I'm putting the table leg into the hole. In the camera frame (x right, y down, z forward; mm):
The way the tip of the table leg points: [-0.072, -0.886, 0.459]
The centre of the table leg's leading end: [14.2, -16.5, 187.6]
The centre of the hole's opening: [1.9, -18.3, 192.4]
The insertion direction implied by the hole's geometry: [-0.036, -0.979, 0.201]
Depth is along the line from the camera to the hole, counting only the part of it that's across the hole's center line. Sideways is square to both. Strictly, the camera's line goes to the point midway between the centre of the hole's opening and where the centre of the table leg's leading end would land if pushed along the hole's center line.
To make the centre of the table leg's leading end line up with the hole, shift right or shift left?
left
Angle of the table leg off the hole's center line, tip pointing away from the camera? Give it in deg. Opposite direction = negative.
+16
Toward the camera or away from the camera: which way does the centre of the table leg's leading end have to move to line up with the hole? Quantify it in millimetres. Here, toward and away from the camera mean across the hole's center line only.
away, 4 mm
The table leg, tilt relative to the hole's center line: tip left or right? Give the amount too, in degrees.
left, 3°
